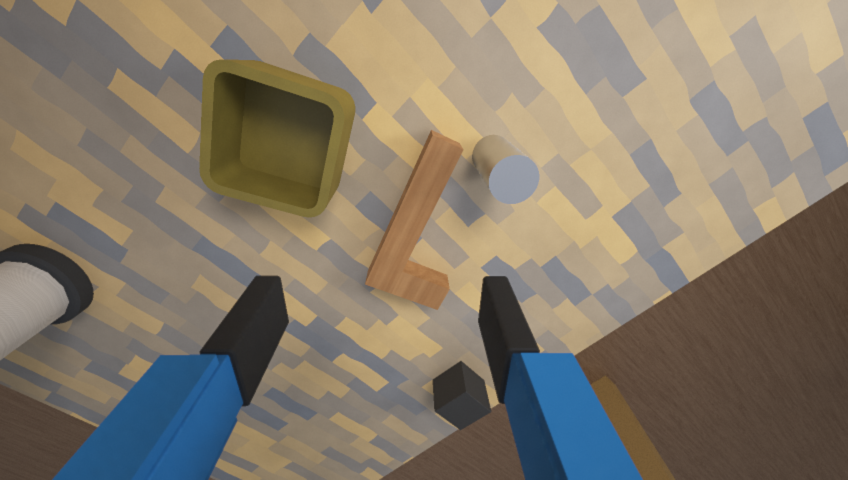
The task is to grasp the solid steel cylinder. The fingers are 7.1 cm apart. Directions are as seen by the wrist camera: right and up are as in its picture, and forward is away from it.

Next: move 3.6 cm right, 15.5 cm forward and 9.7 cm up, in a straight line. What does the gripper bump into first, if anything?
The solid steel cylinder

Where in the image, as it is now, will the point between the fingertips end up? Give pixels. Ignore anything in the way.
[450, 147]

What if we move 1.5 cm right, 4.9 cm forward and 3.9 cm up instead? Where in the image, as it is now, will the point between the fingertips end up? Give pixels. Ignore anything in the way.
[424, 206]

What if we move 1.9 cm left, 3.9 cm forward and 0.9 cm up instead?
[353, 267]

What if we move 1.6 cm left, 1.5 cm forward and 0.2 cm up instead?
[350, 289]

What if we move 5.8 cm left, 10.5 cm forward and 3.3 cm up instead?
[315, 223]
